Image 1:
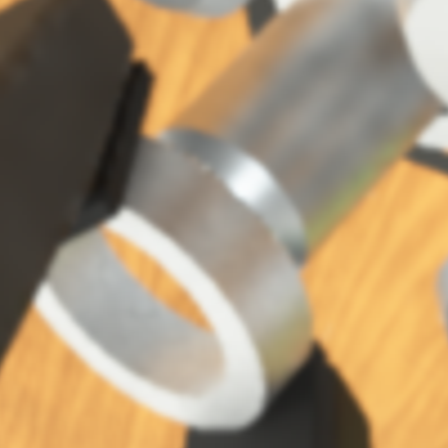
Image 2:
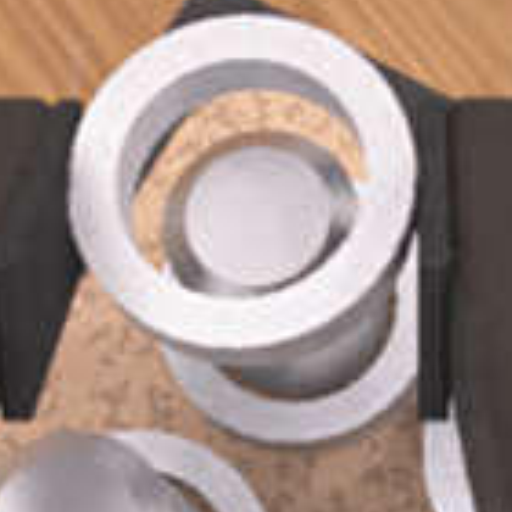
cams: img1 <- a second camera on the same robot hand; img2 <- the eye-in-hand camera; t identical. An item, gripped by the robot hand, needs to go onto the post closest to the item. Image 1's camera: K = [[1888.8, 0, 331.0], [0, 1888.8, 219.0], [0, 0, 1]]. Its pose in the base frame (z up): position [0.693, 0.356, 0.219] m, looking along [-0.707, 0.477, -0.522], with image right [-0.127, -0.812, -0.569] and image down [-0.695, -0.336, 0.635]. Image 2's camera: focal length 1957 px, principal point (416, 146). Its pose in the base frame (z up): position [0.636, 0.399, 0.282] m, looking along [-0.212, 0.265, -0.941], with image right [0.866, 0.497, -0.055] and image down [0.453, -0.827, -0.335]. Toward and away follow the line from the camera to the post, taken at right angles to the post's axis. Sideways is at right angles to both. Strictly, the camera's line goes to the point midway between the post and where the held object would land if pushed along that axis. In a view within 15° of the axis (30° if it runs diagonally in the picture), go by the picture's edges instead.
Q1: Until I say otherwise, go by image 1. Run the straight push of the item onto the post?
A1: Yes. It's lined up and straight, so guide it straight on.
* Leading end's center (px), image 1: (183, 251)
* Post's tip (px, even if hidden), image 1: (209, 223)
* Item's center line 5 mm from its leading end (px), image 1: (138, 299)
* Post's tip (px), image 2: (257, 215)
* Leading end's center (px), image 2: (253, 204)
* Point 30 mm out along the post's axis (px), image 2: (184, 48)
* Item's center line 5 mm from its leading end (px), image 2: (242, 181)
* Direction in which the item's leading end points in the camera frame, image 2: [0.06, 0.33, 0.94]
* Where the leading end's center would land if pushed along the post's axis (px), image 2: (259, 218)
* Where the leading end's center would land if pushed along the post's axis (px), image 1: (210, 222)
